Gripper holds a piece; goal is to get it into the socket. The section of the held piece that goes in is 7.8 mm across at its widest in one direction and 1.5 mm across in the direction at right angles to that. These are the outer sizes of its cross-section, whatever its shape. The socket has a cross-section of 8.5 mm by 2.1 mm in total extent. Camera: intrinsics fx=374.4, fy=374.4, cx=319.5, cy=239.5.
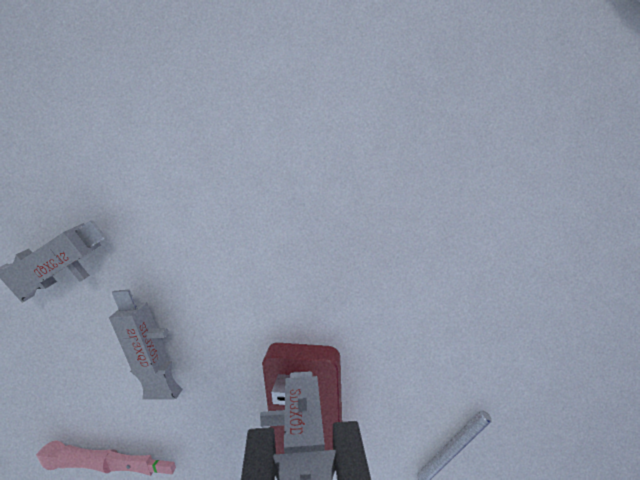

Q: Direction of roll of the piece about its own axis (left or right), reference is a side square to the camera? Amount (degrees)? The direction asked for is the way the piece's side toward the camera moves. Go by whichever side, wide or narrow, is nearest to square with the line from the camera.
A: 0°
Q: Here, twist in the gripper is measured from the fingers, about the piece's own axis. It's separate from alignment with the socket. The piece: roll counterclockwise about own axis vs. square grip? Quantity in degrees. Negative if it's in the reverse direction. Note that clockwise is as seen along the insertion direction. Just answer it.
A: 0
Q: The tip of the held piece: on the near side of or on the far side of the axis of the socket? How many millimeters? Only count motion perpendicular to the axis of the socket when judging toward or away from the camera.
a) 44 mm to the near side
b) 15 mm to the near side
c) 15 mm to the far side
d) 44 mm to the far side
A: b
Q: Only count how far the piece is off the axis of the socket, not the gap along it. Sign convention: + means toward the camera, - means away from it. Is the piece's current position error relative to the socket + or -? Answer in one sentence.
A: The error is +.
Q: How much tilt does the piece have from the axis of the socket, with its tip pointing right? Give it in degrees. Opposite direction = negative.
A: -11
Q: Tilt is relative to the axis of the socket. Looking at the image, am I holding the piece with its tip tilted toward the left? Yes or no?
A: Yes
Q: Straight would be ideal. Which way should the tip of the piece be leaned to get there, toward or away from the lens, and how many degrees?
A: Toward the lens, 9°
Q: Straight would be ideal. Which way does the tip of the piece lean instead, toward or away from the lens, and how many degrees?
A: Away from the lens, 9°
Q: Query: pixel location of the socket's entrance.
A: (288, 399)
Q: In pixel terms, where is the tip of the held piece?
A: (301, 373)
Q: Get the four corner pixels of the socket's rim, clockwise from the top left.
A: (276, 396), (299, 398), (299, 402), (277, 400)
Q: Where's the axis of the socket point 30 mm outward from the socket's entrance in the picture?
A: (263, 478)
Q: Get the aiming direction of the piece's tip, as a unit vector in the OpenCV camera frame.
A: [-0.08, -0.28, 0.96]
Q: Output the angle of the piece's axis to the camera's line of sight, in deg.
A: 36°
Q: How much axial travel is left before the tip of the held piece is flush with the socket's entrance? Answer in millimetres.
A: 2 mm
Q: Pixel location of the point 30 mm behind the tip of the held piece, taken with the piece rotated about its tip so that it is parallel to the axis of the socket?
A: (278, 451)
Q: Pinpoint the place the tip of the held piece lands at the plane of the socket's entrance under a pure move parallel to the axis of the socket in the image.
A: (302, 370)
